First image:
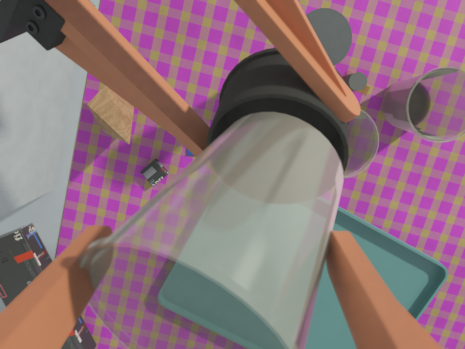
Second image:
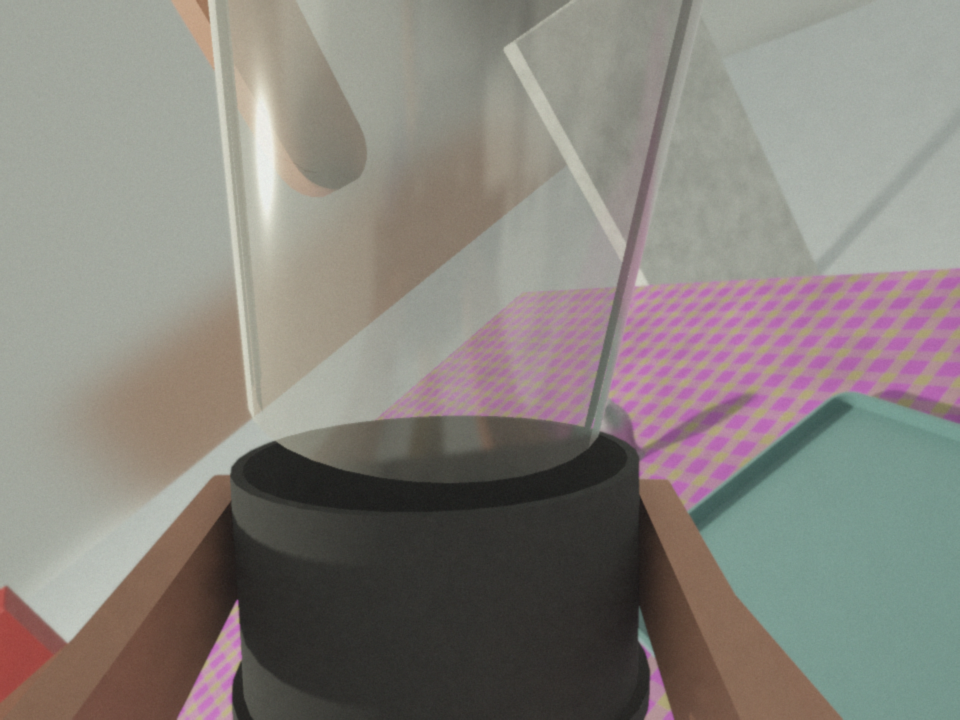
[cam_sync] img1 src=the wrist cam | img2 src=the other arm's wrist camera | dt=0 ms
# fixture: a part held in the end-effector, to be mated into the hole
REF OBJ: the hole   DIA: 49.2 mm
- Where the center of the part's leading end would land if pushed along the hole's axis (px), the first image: (280, 157)
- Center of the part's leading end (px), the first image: (278, 169)
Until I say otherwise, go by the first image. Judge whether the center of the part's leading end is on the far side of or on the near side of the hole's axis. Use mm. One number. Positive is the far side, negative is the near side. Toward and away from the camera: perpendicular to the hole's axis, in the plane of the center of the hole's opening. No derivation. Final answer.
0.2
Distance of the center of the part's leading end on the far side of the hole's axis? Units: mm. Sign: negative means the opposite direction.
0.2
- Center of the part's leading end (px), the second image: (428, 398)
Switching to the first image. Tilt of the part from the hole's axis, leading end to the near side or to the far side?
Far side
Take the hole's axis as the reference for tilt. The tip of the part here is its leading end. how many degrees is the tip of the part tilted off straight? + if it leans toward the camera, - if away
-3°
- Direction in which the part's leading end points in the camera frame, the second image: [-0.09, 0.93, 0.34]
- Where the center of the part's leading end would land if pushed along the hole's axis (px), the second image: (429, 450)
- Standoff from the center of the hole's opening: 7.1 mm
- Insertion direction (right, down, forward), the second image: [0.02, 0.99, 0.13]
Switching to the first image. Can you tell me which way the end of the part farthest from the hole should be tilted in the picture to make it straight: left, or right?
Right
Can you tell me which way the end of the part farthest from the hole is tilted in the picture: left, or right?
Left
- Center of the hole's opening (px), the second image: (437, 453)
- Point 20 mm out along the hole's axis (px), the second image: (432, 301)
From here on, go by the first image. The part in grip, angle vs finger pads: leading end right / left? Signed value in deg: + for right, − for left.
23
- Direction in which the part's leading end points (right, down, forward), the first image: [0.42, -0.58, 0.70]
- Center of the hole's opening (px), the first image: (275, 155)
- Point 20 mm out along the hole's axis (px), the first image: (268, 194)
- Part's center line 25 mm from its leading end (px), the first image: (251, 215)
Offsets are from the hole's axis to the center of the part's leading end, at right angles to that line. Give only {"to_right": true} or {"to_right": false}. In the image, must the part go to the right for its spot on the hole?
{"to_right": false}
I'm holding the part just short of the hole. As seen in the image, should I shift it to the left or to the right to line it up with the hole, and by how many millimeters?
To the left, 2.0 mm
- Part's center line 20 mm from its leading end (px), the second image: (438, 249)
